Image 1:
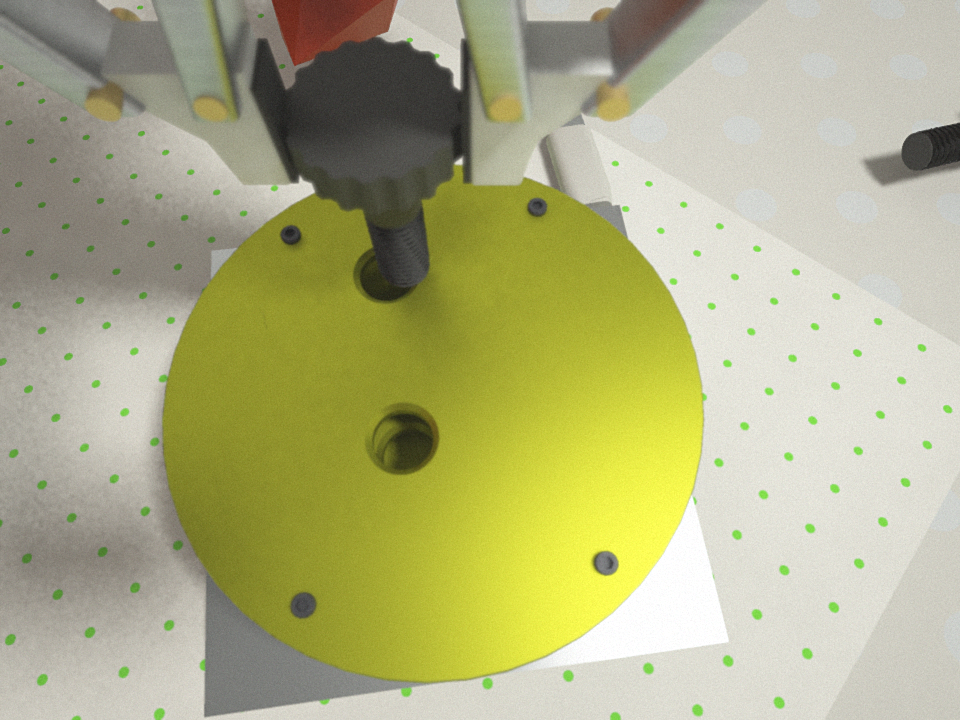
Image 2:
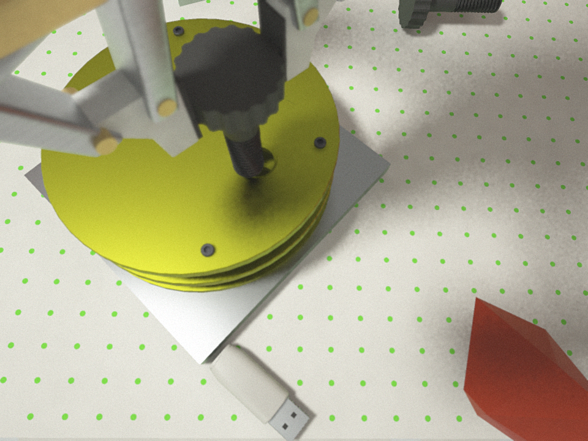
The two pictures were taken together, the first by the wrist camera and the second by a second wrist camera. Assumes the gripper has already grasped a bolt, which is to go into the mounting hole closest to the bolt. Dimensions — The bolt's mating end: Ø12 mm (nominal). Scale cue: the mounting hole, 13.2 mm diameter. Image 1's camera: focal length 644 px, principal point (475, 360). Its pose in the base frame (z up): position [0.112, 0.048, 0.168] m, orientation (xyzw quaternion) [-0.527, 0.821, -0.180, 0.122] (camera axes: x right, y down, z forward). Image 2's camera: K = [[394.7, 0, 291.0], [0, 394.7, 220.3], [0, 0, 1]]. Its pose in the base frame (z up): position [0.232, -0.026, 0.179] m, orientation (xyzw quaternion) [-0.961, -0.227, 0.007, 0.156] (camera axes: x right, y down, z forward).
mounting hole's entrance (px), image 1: (386, 273)
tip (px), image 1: (404, 265)
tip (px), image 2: (248, 164)
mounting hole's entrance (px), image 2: (257, 159)
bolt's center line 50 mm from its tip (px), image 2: (229, 70)
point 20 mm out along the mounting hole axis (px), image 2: (252, 130)
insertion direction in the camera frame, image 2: [0.00, 0.35, 0.94]
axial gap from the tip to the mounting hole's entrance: 2 mm
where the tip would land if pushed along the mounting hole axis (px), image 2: (249, 167)
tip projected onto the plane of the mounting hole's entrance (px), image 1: (405, 270)

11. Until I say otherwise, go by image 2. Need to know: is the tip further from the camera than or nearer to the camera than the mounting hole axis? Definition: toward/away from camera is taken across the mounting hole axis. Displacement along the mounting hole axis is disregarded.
nearer

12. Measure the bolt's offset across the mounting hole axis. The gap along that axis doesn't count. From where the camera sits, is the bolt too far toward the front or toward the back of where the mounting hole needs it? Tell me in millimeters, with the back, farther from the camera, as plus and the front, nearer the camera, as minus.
-3 mm

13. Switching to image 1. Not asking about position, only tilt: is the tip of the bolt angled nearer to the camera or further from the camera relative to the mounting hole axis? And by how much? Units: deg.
0°
